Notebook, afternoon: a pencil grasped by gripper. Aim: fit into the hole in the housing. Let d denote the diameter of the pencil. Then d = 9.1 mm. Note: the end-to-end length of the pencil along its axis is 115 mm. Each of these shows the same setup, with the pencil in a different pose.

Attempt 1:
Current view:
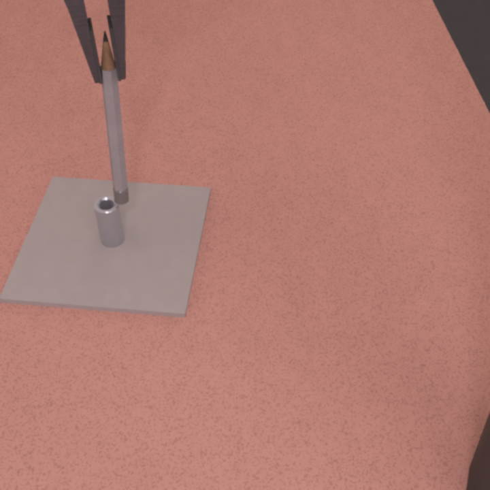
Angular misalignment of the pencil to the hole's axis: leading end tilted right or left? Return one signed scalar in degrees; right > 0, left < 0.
-3
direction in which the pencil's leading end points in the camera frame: [-0.05, 0.70, 0.71]

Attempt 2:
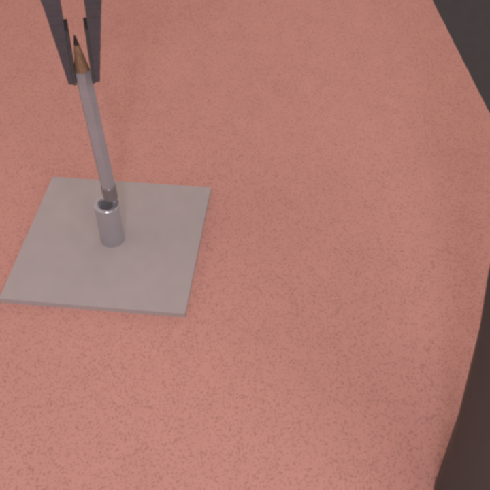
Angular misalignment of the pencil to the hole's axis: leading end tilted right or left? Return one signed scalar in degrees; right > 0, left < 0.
2
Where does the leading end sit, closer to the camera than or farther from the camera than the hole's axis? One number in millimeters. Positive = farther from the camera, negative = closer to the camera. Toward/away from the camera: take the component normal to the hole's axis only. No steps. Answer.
2.4
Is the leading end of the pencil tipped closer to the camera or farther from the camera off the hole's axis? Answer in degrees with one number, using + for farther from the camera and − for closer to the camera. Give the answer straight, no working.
2
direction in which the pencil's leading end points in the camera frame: [0.02, 0.66, 0.75]

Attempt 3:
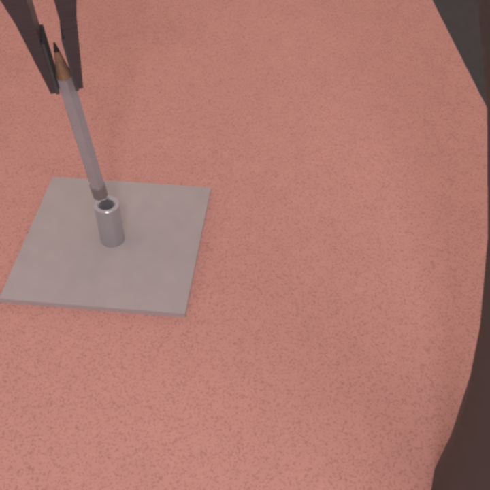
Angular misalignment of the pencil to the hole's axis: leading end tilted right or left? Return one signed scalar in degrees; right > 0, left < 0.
4
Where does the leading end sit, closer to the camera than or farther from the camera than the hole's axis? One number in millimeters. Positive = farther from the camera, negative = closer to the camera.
-4.7
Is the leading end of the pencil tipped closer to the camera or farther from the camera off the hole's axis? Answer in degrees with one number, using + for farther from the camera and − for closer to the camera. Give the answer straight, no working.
8
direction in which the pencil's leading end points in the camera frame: [0.03, 0.58, 0.82]

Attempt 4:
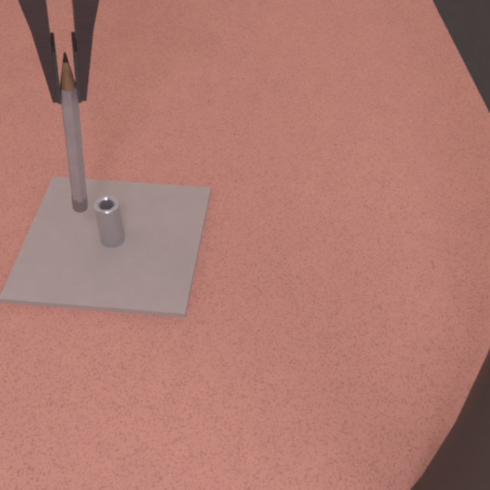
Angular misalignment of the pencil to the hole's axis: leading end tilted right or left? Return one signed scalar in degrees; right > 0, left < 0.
-4
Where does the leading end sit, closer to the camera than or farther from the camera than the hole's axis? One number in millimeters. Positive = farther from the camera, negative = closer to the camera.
-11.6
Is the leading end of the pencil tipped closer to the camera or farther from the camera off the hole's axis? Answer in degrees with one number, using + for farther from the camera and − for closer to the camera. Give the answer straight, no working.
9
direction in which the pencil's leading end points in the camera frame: [-0.12, 0.59, 0.80]

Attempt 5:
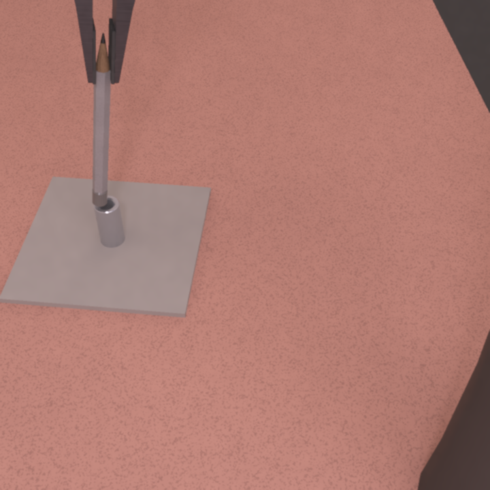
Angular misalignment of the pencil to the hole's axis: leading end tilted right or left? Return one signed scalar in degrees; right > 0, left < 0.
-9
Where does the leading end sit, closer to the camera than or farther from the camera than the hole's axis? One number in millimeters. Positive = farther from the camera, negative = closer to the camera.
-0.8
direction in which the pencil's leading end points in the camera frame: [-0.16, 0.70, 0.69]

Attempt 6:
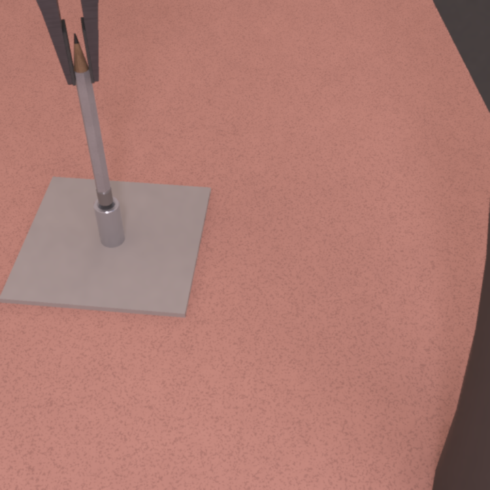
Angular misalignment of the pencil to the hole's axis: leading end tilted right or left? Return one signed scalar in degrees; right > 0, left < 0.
0
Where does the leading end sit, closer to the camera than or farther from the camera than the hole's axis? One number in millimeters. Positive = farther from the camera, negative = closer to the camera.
0.0
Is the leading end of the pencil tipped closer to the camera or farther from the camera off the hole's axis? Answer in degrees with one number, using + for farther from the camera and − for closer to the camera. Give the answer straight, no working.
0
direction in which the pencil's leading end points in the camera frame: [0.00, 0.70, 0.72]
